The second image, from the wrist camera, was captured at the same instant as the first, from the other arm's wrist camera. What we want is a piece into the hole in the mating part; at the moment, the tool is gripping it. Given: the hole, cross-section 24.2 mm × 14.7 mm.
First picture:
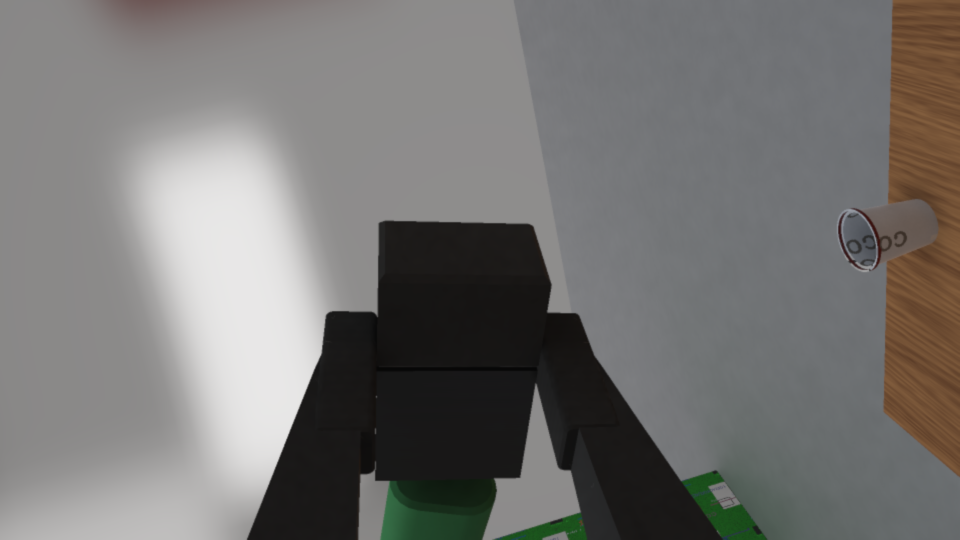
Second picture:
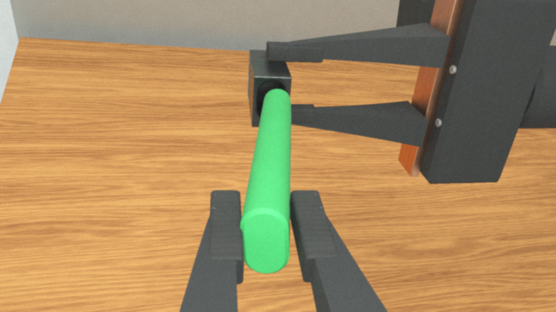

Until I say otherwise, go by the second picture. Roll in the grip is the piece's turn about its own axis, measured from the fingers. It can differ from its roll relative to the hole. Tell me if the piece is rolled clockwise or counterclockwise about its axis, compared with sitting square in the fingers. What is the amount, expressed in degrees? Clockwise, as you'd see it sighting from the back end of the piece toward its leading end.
counterclockwise, 6 deg
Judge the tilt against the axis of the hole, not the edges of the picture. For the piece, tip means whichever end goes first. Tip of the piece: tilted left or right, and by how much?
Right by 7°
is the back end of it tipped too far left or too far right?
left
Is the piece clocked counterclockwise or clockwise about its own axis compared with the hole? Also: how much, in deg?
counterclockwise, 6 deg
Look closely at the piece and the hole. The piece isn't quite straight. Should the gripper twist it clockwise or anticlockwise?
clockwise
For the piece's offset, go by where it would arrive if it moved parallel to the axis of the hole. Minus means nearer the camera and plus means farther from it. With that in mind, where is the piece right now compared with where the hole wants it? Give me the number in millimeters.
+0.9 mm
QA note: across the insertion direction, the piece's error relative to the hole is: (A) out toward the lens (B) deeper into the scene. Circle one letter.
B
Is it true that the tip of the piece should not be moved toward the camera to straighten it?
No
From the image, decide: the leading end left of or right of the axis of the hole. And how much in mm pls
right, 2.4 mm
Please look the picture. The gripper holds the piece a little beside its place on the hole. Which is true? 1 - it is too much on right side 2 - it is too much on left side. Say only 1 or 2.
1
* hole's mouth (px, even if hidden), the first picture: (445, 444)
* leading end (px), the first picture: (444, 481)
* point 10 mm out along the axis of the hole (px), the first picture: (442, 477)
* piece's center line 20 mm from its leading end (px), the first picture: (432, 530)
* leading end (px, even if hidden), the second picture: (277, 109)
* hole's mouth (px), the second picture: (271, 103)
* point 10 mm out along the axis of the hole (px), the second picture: (273, 110)
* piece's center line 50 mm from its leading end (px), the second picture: (273, 149)
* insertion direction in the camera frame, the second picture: [-0.11, -0.50, 0.86]
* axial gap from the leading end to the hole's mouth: 8.4 mm
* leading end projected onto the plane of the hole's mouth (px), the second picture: (276, 103)
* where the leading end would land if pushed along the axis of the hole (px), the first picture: (446, 453)
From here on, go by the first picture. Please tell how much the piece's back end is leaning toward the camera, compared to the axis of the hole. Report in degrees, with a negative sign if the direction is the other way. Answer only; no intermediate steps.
-8
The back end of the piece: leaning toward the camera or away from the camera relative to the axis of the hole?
away
